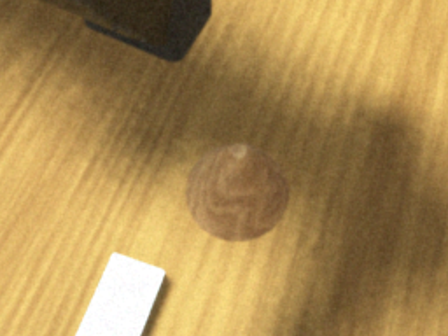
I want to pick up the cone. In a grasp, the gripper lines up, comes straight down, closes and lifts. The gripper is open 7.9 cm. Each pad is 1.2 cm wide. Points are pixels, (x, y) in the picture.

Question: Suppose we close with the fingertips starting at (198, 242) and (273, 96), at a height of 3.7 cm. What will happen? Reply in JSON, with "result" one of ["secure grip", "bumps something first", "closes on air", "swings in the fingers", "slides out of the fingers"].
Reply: {"result": "secure grip"}
